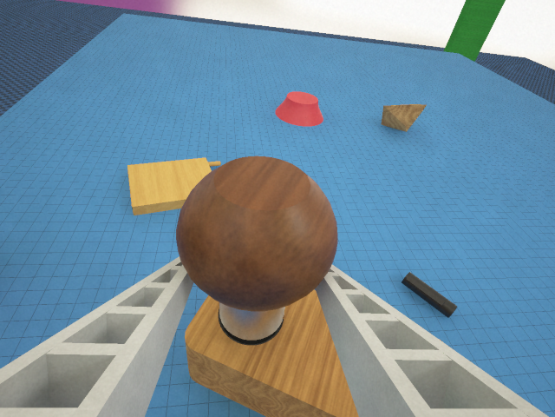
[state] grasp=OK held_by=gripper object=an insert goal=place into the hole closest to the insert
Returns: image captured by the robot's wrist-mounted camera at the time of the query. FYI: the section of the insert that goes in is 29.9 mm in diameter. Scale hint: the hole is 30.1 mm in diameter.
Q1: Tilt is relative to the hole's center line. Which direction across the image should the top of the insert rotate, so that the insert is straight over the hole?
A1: Right

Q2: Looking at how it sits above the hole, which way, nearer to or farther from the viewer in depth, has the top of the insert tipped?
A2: Away from the viewer

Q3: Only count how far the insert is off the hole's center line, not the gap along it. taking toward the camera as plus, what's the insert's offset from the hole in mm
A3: +3.2 mm

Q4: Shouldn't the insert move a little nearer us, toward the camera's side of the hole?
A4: No
